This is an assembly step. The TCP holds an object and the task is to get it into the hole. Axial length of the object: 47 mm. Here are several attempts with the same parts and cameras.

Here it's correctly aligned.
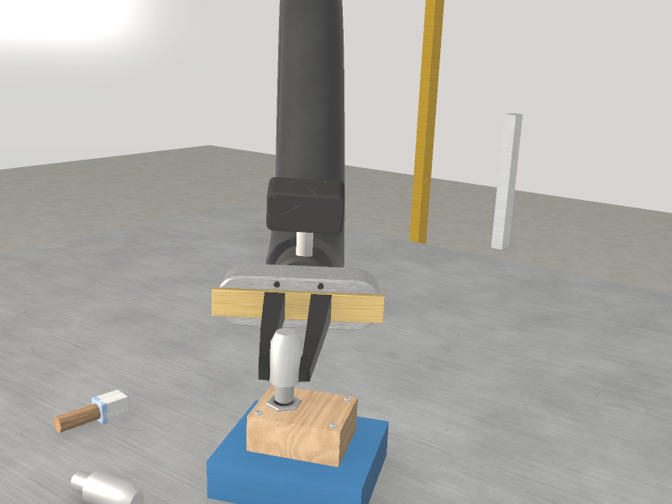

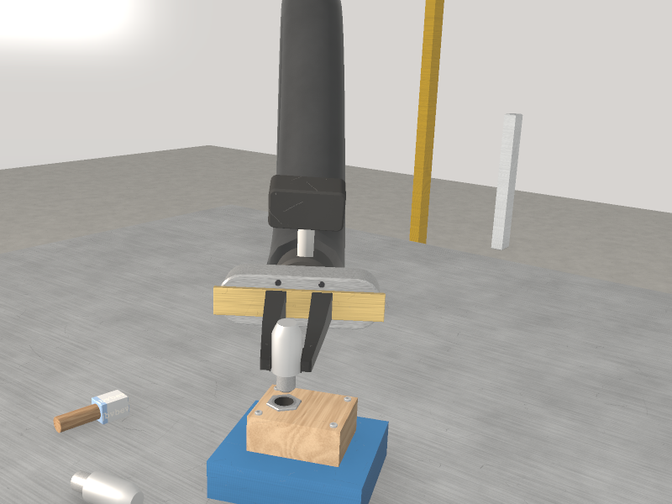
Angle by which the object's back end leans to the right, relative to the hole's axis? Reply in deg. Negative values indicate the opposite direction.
0
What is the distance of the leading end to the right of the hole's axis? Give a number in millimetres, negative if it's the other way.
1.0
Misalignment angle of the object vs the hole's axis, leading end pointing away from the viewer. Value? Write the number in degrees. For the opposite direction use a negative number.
5
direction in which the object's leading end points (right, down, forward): [-0.04, 0.94, 0.35]
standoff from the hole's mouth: 6.2 mm

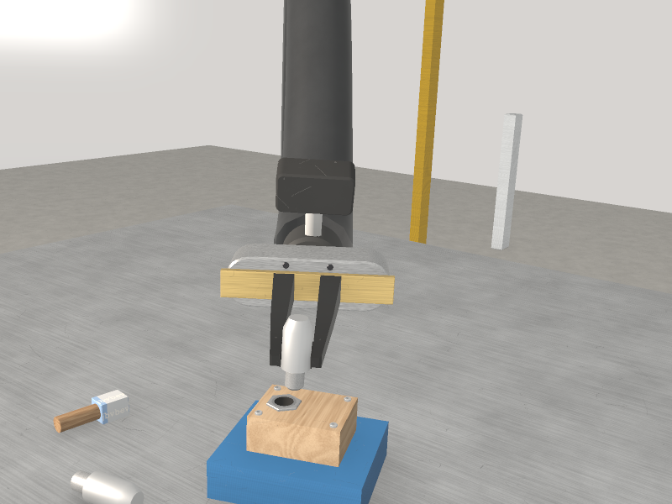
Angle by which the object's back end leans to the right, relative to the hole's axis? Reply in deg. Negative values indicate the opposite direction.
2
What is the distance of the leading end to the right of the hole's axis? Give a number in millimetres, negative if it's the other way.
6.1
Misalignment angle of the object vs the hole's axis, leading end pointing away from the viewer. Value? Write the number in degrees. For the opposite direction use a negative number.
0
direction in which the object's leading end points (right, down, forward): [-0.07, 0.96, 0.27]
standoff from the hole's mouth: 9.7 mm
